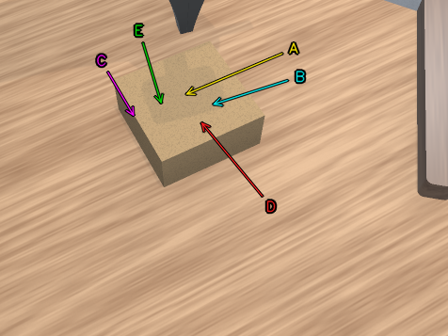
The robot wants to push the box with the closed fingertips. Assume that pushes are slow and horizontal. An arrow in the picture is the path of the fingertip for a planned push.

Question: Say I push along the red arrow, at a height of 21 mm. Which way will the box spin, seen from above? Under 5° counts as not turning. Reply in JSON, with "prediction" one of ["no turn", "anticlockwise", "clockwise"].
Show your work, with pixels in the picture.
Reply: The push goes from [262, 196] to [202, 123].
In the picture, it goes mostly up.
The center of mass is at [187, 112]. Projected to the push's height, it's at [187, 106].
The push's line passes through the center of mass.
Pushing up, through the center of mass, slides it with almost no turn.
Answer: {"prediction": "no turn"}
